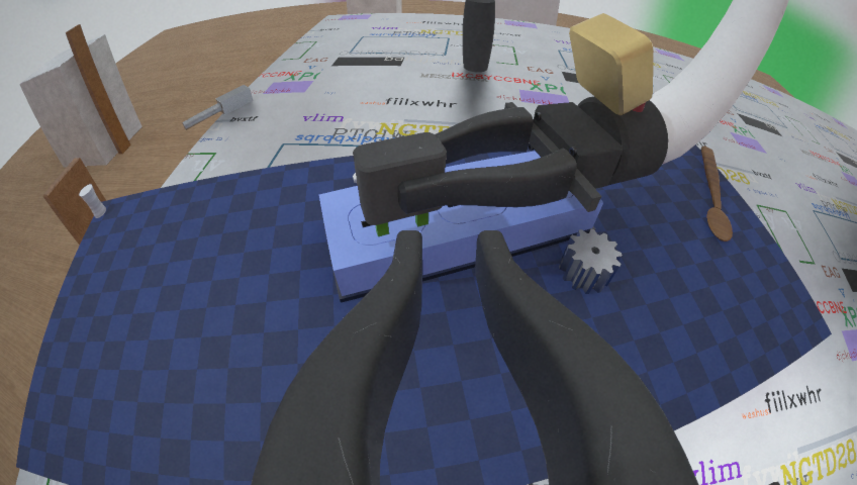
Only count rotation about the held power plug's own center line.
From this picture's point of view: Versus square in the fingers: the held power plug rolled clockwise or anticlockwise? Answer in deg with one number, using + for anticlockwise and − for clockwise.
0
